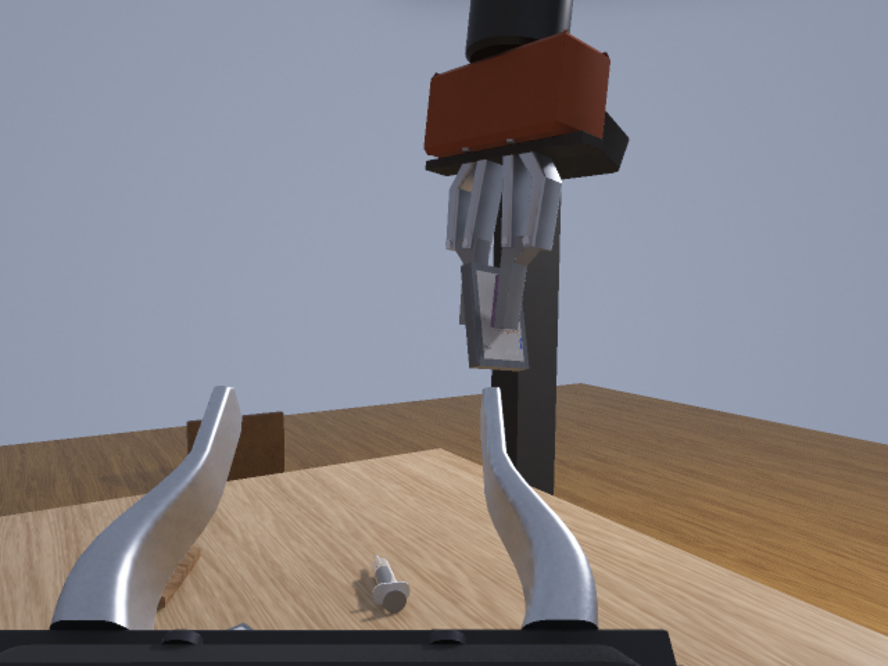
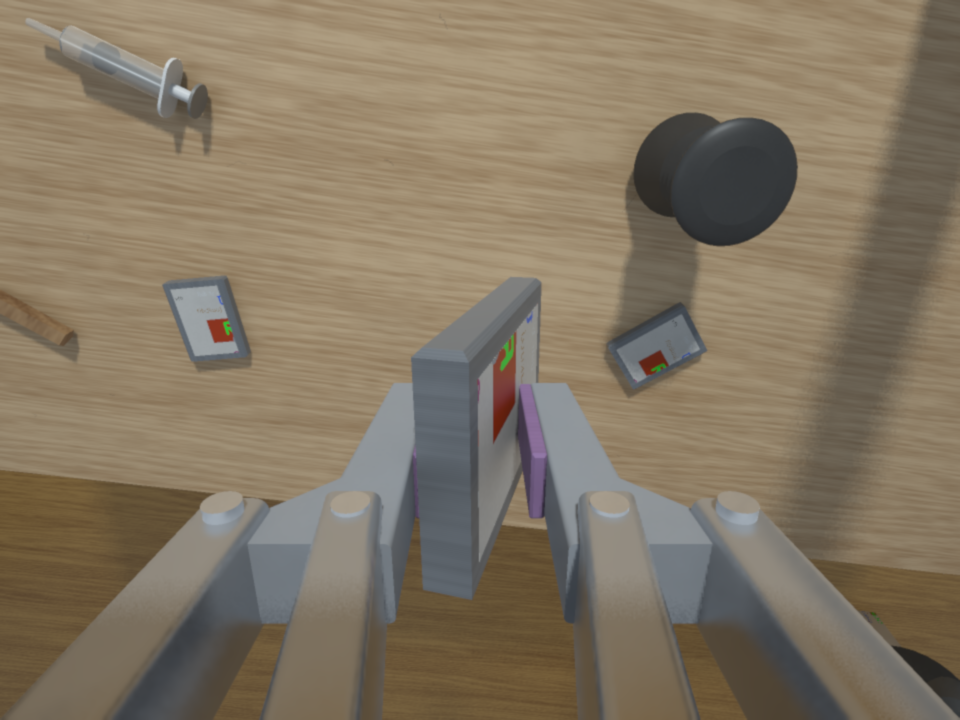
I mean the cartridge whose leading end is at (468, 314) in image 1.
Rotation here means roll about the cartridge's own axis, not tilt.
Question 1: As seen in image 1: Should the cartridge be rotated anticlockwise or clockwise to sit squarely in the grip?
clockwise

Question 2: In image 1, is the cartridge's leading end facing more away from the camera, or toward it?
toward

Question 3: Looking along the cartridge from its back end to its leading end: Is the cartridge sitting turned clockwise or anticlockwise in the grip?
clockwise

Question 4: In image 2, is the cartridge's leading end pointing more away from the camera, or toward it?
away

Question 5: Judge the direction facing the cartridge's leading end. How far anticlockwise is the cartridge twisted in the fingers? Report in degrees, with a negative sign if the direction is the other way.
+16

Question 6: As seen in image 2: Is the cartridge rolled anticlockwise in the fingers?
no
